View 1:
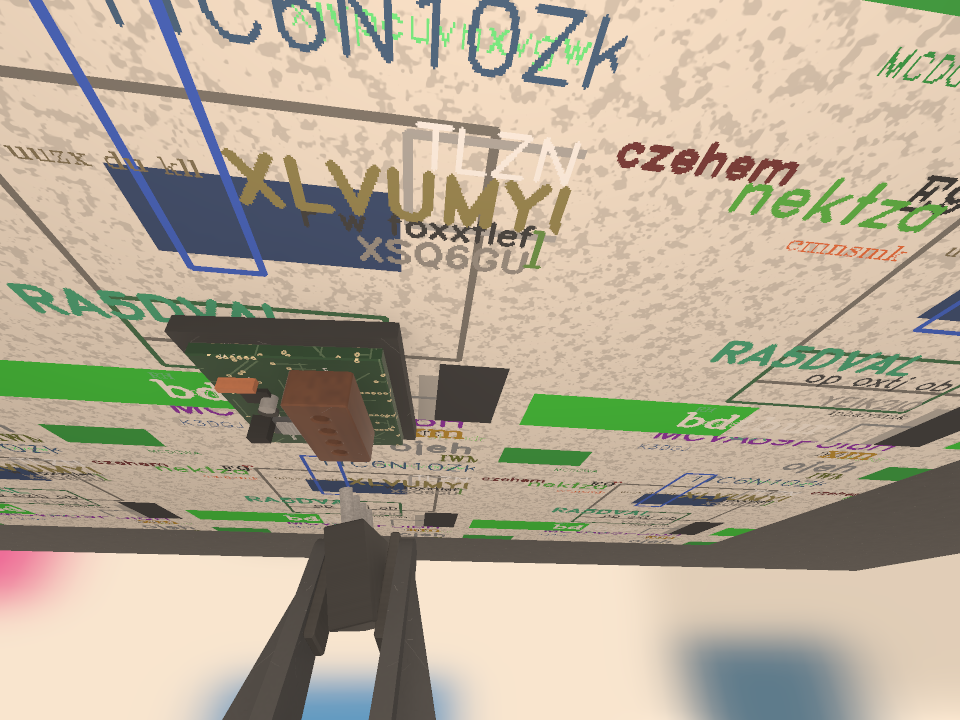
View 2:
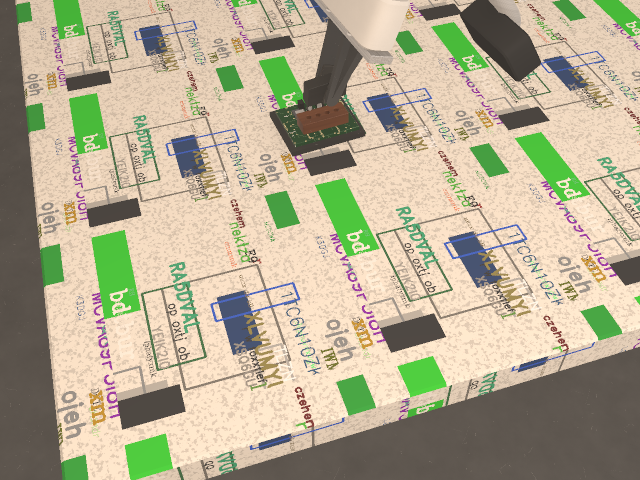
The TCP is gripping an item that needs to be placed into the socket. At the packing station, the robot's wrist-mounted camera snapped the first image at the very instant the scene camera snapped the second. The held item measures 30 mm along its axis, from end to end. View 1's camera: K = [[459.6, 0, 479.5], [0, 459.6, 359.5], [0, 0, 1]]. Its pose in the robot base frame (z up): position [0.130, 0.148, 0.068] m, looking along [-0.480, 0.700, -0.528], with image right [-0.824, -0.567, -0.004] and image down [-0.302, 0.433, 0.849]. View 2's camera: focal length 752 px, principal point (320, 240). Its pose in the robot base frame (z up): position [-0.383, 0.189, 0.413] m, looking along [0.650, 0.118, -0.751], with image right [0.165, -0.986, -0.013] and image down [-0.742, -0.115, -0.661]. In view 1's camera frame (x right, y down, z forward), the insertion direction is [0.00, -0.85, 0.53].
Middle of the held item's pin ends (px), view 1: (356, 500)
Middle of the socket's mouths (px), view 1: (331, 437)
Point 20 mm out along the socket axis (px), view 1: (317, 510)
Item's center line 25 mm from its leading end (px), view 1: (365, 603)
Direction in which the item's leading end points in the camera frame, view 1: [-0.22, -0.84, 0.49]
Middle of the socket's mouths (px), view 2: (322, 113)
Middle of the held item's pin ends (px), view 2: (323, 104)
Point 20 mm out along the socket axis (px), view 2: (322, 93)
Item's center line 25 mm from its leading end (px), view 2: (325, 83)
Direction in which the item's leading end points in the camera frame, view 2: [-0.06, 0.49, 0.87]
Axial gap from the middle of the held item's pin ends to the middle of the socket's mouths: 17 mm
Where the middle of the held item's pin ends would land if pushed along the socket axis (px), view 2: (323, 120)
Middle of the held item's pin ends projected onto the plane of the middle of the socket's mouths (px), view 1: (365, 441)
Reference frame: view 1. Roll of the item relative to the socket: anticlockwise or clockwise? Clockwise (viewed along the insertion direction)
Anticlockwise
